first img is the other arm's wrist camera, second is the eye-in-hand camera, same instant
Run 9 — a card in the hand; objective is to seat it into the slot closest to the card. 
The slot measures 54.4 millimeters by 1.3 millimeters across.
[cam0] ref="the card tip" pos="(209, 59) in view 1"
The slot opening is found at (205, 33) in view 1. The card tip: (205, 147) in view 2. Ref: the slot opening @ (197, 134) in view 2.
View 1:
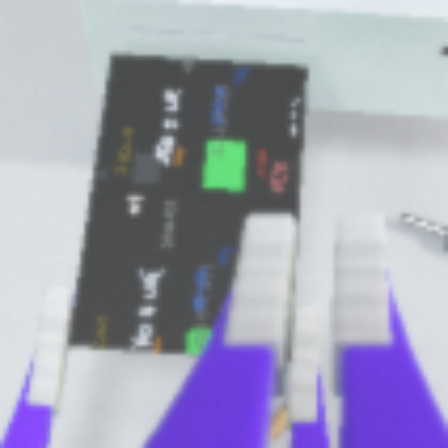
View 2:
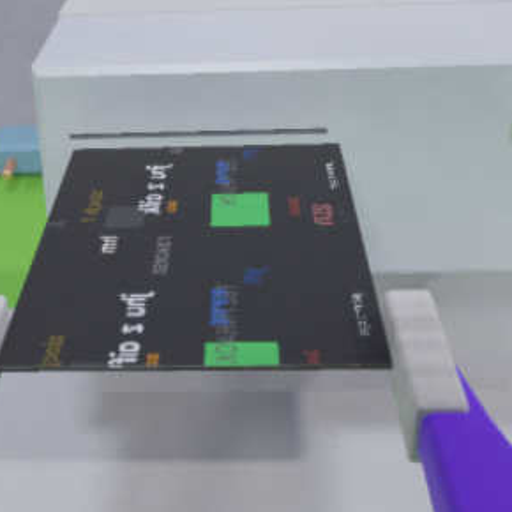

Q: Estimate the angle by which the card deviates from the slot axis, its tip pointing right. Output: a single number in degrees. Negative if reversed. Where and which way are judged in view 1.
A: 0.0
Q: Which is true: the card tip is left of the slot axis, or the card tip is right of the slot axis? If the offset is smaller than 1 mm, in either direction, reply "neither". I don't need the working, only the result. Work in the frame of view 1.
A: Right
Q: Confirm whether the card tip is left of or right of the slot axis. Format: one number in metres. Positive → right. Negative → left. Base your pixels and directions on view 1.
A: 0.0018
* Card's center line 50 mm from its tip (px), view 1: (192, 222)
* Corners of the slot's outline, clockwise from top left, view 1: (110, 26), (300, 38), (299, 41), (111, 29)
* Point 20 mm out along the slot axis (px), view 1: (199, 94)
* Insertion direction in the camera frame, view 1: [0.06, -0.90, 0.42]
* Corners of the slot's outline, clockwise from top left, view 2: (74, 133), (322, 128), (322, 134), (74, 139)
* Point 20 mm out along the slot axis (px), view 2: (194, 168)
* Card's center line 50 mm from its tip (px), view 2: (198, 253)
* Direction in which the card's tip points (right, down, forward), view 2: [0.06, -0.52, 0.85]
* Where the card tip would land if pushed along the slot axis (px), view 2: (206, 133)
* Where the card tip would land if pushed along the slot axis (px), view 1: (212, 33)
